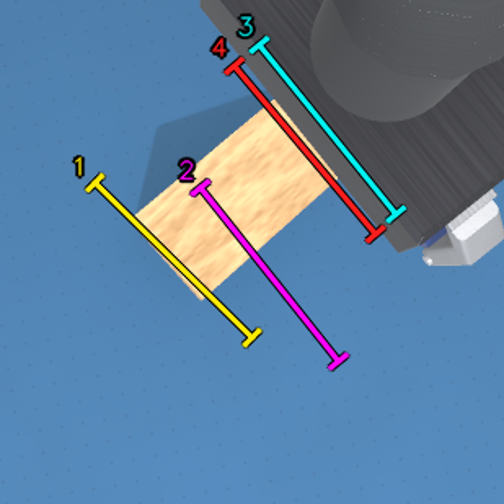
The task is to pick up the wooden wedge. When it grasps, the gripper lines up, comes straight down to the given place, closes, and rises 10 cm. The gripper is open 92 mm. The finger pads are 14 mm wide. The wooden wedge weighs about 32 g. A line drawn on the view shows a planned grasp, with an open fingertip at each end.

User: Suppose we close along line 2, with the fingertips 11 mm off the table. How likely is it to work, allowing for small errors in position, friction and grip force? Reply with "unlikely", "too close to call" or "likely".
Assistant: unlikely
